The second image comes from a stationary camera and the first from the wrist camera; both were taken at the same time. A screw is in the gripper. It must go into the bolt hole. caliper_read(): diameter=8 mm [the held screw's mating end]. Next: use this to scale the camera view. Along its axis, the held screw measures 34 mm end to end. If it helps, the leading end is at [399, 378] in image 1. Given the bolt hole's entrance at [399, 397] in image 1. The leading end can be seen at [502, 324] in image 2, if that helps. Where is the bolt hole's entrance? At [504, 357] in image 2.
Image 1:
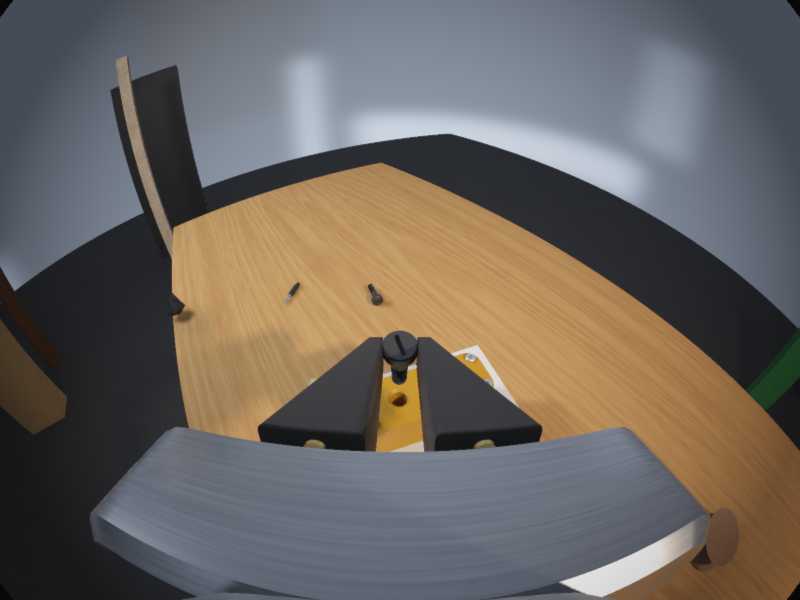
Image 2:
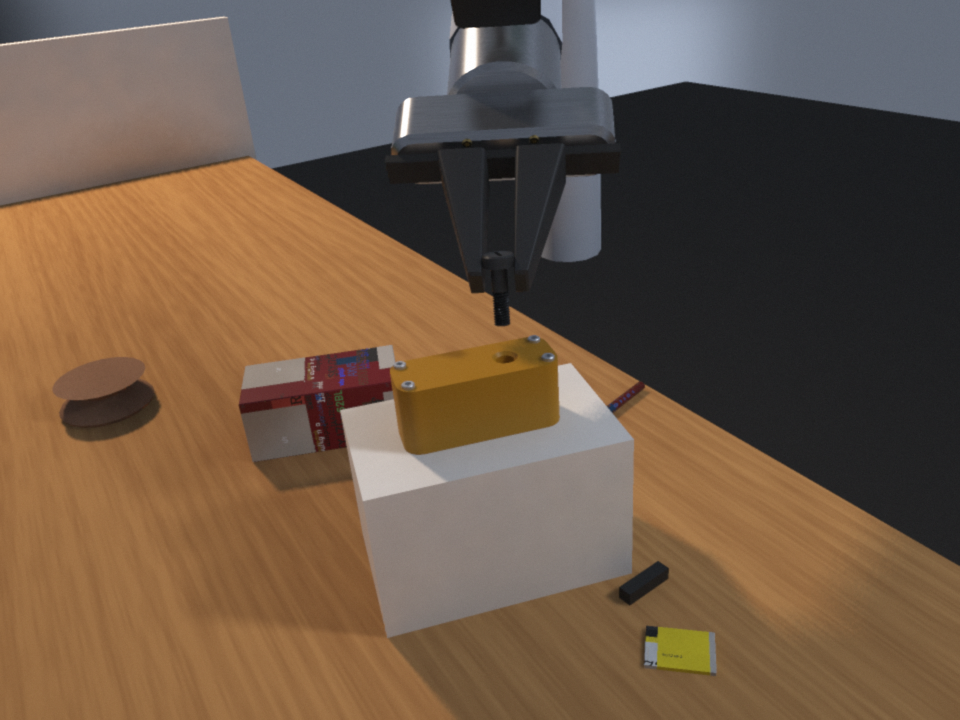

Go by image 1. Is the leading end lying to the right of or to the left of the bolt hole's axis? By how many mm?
0.0 mm
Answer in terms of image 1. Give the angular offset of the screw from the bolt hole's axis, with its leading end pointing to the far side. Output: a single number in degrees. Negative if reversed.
9.8
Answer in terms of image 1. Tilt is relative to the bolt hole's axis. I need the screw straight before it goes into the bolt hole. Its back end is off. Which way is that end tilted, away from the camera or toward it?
Toward the camera.
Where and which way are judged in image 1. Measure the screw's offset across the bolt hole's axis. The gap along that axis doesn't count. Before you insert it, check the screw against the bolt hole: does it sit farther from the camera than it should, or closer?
Farther
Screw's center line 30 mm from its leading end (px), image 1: [399, 349]
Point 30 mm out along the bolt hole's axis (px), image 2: [500, 300]
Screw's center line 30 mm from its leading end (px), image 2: [498, 262]
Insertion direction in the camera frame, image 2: [0.08, 0.88, 0.47]
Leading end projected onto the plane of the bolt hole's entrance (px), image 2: [504, 358]
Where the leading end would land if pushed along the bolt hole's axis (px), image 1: [399, 395]
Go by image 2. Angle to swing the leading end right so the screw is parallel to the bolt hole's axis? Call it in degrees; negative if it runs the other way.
0.4
